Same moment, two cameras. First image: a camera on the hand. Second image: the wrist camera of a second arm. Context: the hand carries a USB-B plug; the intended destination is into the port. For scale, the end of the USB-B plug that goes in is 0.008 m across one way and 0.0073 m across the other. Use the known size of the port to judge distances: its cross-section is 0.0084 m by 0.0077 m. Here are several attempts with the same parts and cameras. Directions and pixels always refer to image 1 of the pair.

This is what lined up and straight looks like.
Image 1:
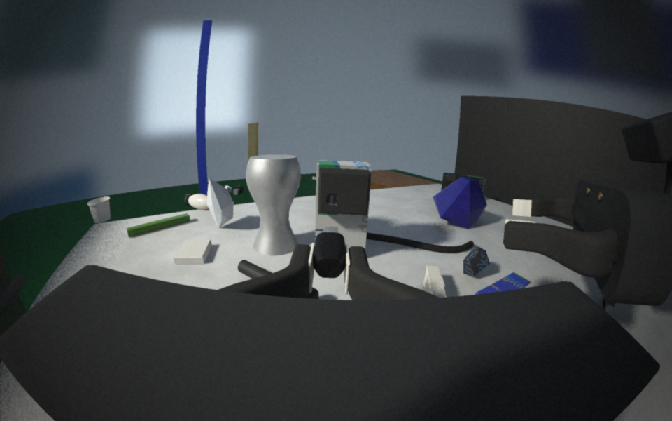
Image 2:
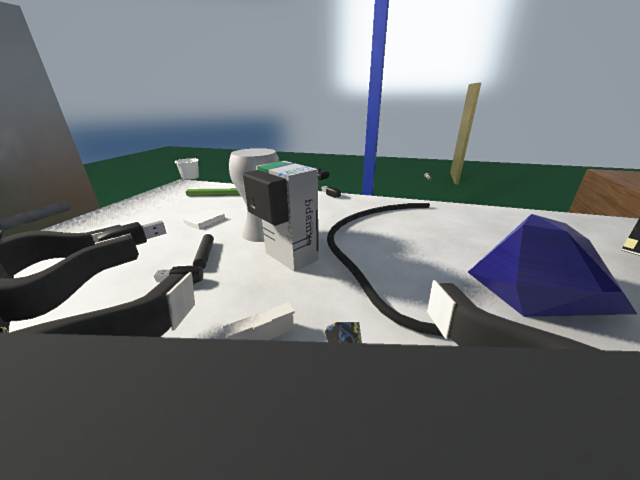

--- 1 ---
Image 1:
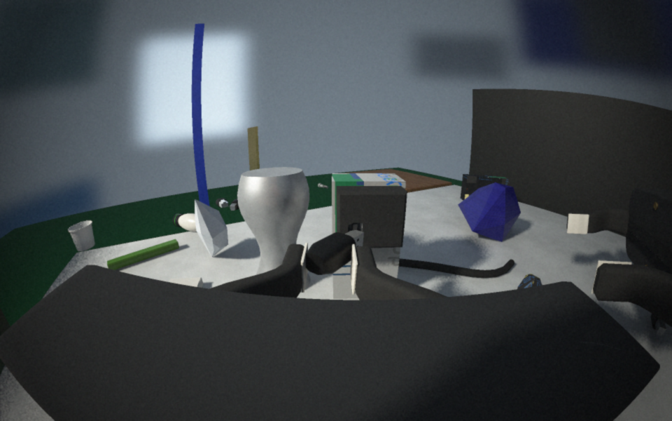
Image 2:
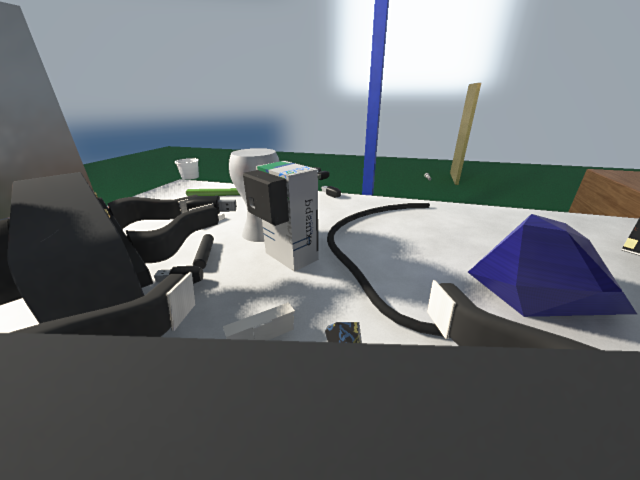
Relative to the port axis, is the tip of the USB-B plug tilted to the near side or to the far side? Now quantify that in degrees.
Far side, 11°
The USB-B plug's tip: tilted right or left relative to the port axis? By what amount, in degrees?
Right, 33°
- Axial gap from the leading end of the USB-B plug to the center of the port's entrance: 13 mm

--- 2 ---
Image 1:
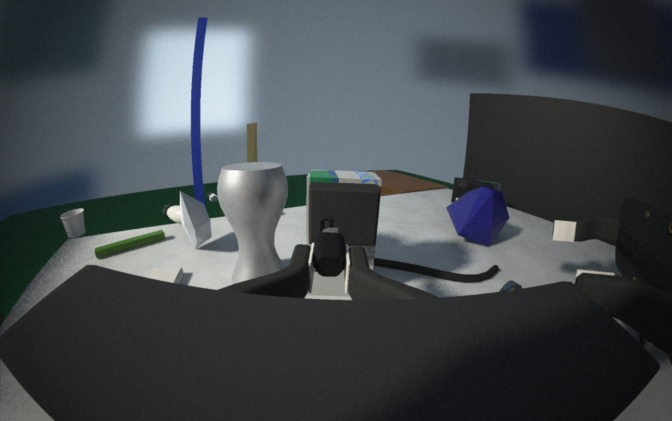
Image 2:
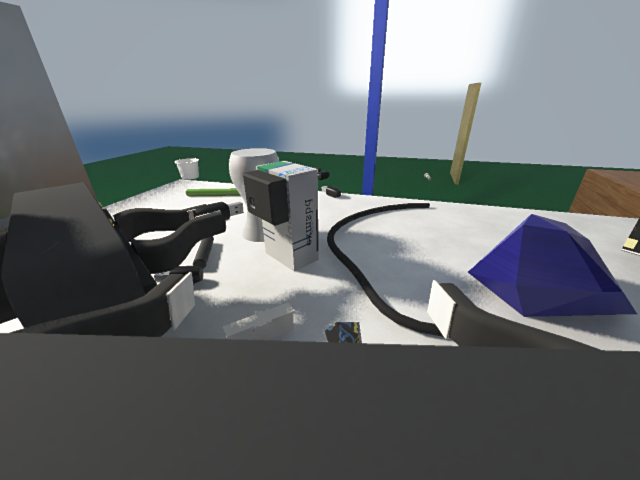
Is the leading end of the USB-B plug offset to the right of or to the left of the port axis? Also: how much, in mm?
Right, 2 mm
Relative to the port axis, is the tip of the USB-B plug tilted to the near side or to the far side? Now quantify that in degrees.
Far side, 2°
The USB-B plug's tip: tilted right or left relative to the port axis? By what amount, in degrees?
0°
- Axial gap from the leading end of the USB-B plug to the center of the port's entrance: 10 mm

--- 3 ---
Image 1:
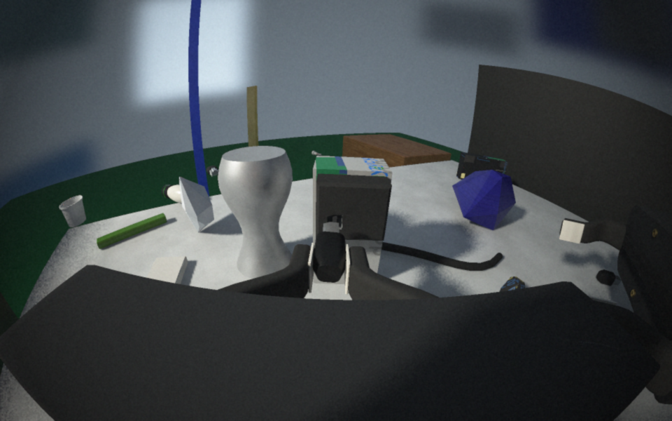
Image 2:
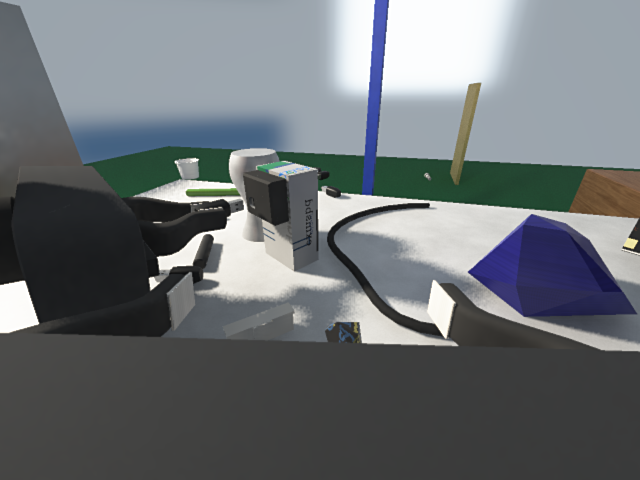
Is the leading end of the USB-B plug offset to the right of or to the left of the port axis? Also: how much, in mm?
Left, 2 mm
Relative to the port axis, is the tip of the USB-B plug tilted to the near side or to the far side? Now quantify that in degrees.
0°
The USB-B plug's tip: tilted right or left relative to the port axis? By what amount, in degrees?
0°
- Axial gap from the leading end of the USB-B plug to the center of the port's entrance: 8 mm

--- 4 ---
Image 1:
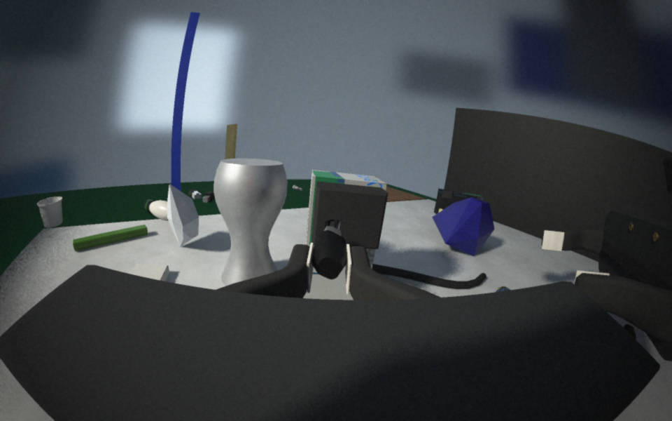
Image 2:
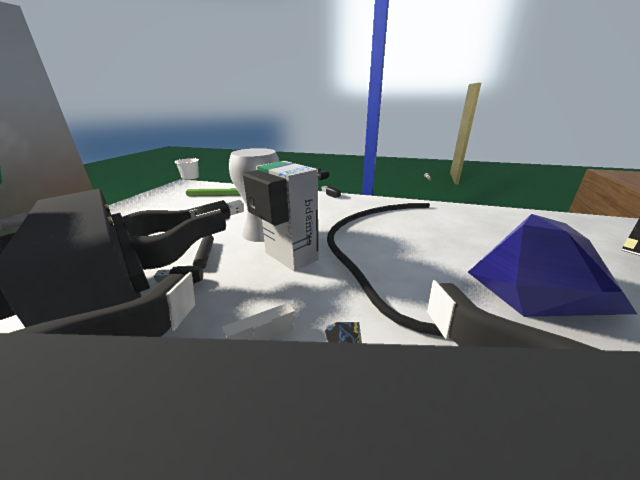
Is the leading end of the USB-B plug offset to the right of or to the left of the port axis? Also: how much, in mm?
Left, 1 mm
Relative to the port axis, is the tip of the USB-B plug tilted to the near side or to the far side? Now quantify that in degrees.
Near side, 1°
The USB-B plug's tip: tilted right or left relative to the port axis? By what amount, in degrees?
Right, 5°
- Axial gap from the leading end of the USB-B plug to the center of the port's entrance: 8 mm
